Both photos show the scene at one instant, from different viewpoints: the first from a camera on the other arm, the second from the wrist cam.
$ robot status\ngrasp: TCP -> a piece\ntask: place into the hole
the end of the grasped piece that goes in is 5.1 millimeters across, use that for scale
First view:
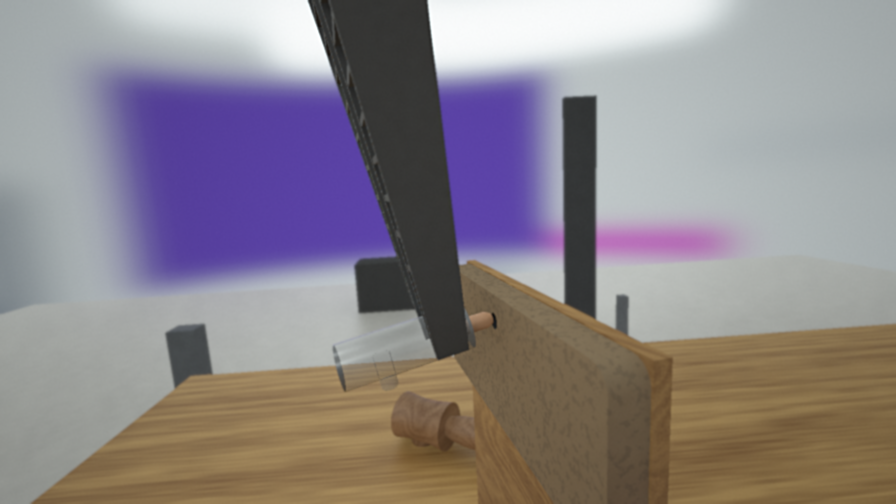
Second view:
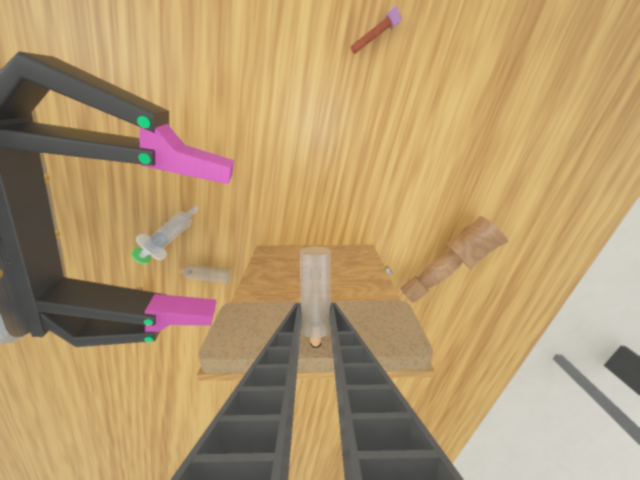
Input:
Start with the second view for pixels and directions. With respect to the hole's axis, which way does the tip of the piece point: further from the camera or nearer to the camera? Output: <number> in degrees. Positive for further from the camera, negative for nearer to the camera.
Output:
-10

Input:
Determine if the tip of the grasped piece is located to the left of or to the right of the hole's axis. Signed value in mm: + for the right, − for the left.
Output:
-0.1

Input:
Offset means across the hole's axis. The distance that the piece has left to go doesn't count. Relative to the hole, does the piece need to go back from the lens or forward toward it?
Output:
Back from the lens, 1.1 mm.
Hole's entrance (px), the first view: [494, 321]
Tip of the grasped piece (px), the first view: [491, 318]
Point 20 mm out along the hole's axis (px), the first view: [431, 329]
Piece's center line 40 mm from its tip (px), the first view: [365, 359]
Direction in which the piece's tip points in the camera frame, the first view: [0.94, -0.27, 0.21]
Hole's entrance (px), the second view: [315, 343]
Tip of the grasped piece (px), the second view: [315, 344]
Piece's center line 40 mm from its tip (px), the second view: [315, 266]
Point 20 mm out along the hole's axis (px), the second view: [315, 311]
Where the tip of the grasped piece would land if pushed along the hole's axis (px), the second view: [315, 345]
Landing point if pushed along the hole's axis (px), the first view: [494, 317]
